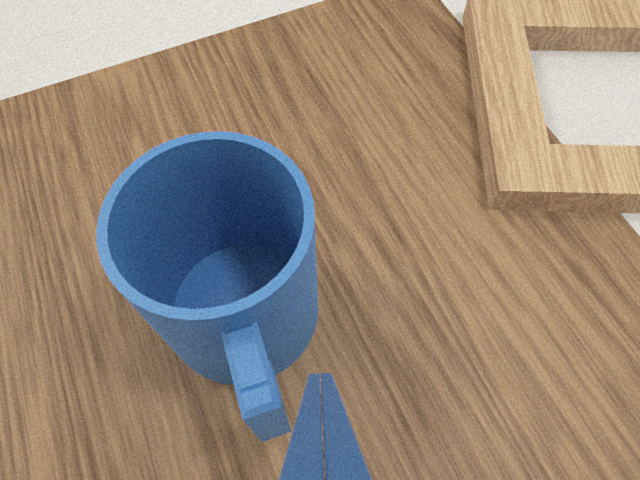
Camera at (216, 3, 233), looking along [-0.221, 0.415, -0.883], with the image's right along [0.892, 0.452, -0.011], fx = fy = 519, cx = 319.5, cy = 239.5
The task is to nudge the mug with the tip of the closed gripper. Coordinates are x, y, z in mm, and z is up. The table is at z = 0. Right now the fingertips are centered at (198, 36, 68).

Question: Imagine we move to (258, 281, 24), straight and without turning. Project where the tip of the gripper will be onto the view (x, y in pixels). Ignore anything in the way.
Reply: (615, 52)

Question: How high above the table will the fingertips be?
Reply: 24 mm

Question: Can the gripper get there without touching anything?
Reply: Yes
